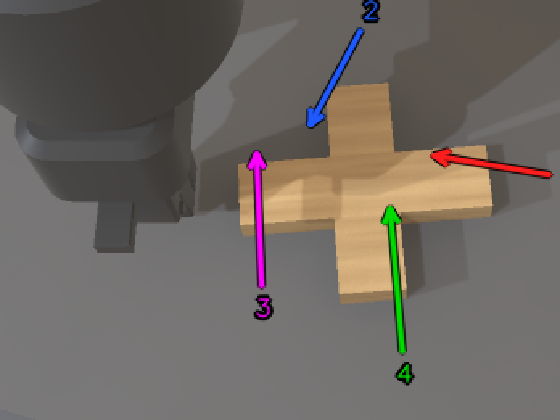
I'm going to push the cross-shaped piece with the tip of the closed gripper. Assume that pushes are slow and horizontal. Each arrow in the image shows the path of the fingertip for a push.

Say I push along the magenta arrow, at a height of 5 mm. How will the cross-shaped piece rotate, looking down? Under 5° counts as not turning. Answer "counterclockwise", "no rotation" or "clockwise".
clockwise
